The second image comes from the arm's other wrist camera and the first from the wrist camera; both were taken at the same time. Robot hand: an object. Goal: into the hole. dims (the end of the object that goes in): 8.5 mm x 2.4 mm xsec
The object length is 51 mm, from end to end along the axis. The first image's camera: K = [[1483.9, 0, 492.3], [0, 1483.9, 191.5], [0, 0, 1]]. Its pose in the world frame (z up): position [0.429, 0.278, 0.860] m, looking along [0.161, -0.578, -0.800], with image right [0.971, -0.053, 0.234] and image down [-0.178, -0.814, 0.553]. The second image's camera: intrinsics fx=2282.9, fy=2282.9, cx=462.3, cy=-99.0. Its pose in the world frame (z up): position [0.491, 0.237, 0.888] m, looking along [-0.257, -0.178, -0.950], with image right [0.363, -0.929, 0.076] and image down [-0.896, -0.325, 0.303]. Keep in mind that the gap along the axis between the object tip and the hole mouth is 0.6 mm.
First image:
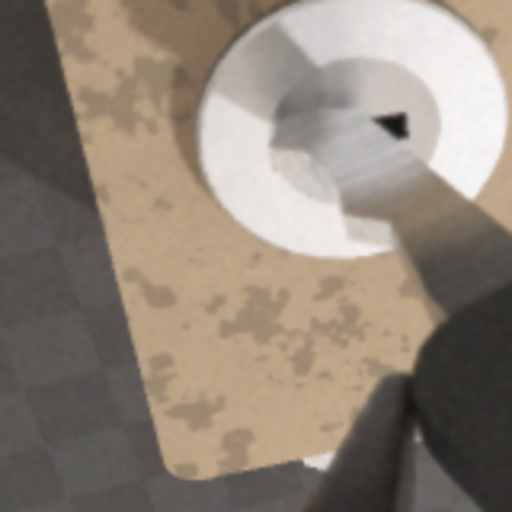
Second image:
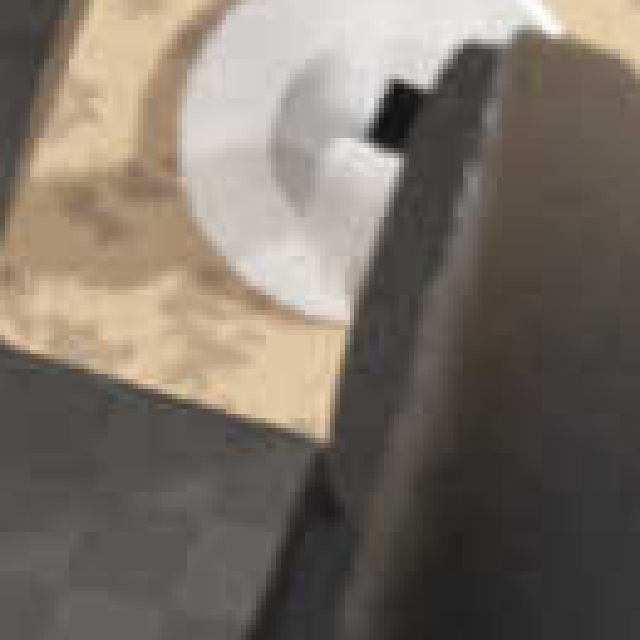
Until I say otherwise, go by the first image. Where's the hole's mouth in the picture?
(356, 133)
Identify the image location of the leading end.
(297, 125)
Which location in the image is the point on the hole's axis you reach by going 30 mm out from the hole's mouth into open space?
(427, 366)
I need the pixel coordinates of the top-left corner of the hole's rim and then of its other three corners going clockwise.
(301, 129), (406, 110), (409, 138), (305, 156)
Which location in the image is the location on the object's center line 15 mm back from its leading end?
(392, 208)
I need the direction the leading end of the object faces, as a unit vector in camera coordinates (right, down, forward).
[-0.57, -0.44, 0.69]
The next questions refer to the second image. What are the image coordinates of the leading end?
(327, 202)
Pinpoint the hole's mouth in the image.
(385, 143)
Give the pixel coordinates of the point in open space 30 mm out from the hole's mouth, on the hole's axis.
(411, 383)
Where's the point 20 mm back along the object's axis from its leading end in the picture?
(376, 234)
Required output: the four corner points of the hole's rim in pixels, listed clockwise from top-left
(390, 75), (430, 88), (380, 210), (340, 197)
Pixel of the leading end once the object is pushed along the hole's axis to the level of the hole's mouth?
(326, 198)
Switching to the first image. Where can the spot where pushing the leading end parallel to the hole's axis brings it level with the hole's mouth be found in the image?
(296, 121)
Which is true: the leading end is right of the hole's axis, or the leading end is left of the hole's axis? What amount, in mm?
4.5 mm left
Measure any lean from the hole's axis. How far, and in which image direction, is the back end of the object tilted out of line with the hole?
21° to the right
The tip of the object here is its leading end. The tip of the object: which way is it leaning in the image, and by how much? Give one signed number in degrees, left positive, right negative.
21°
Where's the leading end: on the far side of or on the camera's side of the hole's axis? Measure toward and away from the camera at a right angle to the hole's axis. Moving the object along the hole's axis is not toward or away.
camera's side
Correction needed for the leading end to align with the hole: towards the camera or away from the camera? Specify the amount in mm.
2.6 mm away
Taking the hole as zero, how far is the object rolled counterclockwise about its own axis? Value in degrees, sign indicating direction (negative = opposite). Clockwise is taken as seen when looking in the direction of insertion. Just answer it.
1
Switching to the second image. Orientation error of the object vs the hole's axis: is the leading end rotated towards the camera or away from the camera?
away
